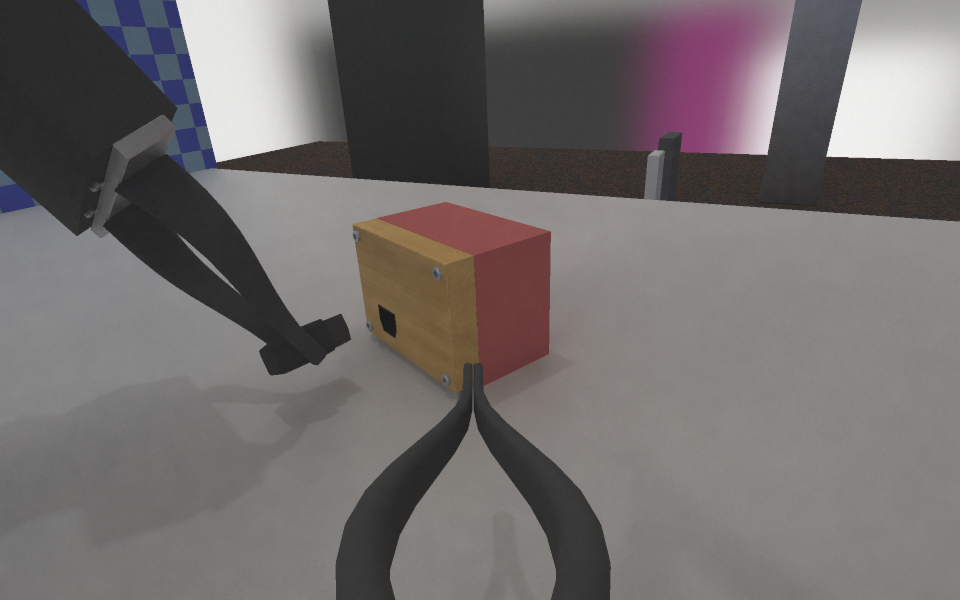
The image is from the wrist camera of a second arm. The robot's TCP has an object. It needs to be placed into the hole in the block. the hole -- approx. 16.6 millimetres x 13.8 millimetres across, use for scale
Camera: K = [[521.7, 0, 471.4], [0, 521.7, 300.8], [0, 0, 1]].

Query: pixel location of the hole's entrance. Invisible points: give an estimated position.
(387, 321)
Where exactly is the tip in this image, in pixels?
(341, 329)
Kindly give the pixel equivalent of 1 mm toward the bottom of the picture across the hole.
1.9
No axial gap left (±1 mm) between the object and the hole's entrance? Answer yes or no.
no
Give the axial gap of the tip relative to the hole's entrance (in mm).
29.5 mm
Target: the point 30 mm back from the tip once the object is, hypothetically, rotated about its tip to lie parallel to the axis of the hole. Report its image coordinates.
(280, 351)
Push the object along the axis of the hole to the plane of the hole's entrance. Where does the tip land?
(393, 311)
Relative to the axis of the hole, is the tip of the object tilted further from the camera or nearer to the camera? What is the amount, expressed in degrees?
further, 7°
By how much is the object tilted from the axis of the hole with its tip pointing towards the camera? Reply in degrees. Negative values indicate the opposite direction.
-7
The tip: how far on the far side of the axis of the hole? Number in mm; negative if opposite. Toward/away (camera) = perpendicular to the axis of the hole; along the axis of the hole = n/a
-11.5
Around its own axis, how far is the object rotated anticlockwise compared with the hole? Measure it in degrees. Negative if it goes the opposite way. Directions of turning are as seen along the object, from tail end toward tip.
34
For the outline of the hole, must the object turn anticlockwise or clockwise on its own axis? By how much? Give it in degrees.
clockwise, 34°
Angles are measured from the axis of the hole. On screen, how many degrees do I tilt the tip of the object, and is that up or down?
3°, down
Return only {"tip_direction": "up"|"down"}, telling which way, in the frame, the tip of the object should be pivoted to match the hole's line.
{"tip_direction": "down"}
